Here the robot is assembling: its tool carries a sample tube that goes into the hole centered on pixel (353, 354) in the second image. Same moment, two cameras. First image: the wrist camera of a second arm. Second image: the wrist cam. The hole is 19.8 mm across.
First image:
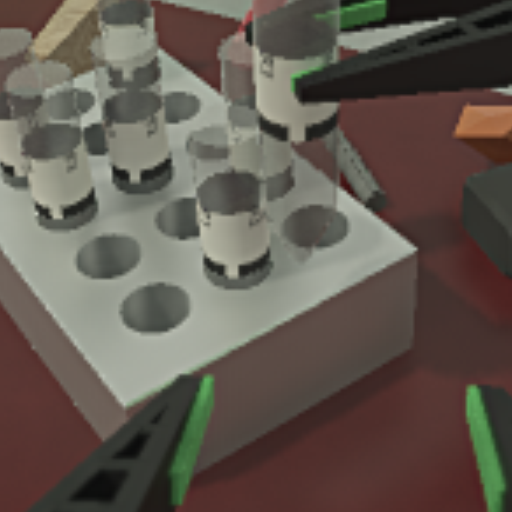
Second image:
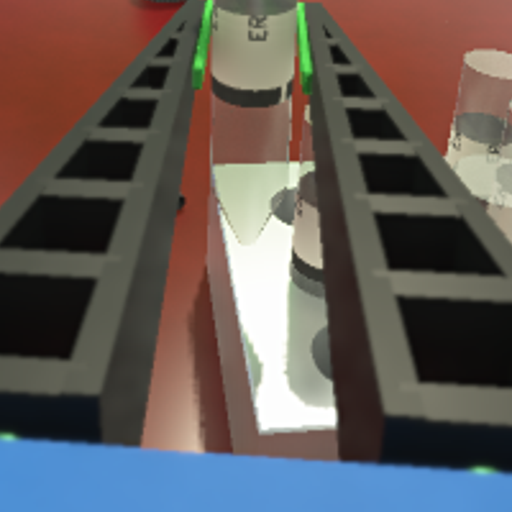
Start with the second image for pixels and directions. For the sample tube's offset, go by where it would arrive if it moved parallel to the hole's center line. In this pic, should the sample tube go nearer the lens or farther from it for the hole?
Nearer

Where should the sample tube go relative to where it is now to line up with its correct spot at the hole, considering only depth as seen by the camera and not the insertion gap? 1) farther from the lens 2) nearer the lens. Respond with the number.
2

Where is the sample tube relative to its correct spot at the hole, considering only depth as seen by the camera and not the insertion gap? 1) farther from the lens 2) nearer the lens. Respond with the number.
1

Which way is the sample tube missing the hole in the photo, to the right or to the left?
It's missing it to the left.

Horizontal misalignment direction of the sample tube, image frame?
left
